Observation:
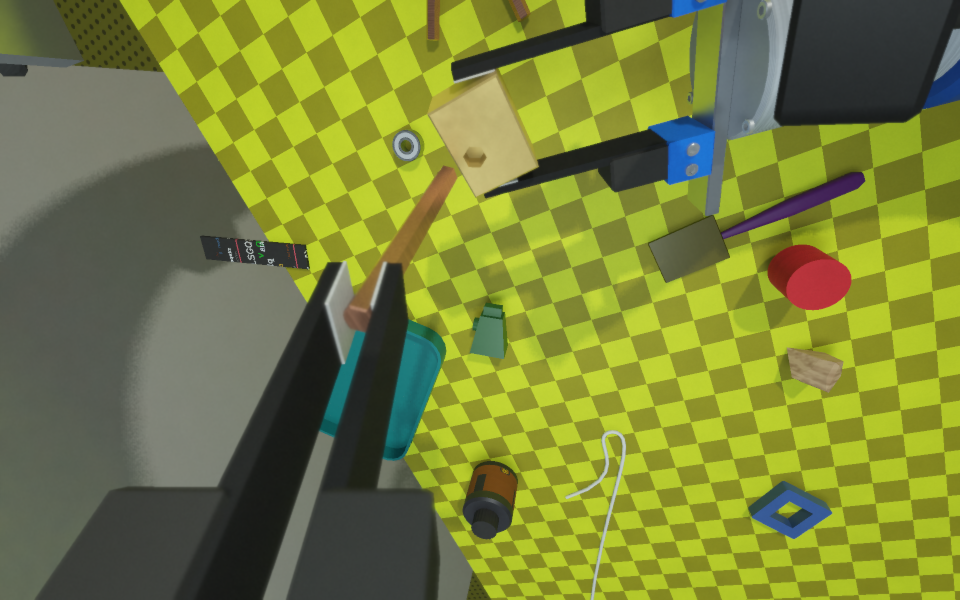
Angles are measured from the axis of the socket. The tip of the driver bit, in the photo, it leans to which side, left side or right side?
right
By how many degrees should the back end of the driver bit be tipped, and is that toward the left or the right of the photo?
10°, toward the right.
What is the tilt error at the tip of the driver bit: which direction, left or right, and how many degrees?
Right, 10°
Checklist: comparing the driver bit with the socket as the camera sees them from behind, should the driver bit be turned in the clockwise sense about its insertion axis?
No
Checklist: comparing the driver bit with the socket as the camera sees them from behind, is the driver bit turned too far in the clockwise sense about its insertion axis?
Yes
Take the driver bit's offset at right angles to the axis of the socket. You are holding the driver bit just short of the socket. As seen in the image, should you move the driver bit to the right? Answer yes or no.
Yes
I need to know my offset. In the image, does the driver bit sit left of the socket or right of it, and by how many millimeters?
Left of it, 9.4 mm
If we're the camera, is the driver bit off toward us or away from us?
away from us
